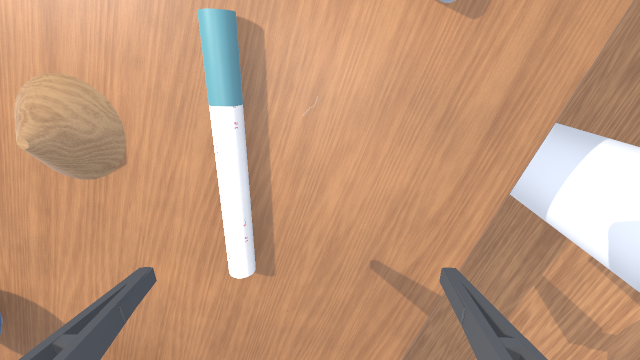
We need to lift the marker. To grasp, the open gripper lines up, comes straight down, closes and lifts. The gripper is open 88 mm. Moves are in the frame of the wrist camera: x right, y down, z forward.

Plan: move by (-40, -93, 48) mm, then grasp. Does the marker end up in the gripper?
Yes

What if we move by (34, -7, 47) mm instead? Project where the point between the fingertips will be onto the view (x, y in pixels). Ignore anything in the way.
(377, 227)

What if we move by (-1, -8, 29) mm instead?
(300, 231)

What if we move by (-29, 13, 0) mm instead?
(202, 316)

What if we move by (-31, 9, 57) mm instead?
(242, 256)

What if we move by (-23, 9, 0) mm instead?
(220, 303)

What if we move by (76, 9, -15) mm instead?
(585, 328)

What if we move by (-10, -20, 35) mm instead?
(278, 201)

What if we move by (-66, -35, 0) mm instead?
(81, 159)
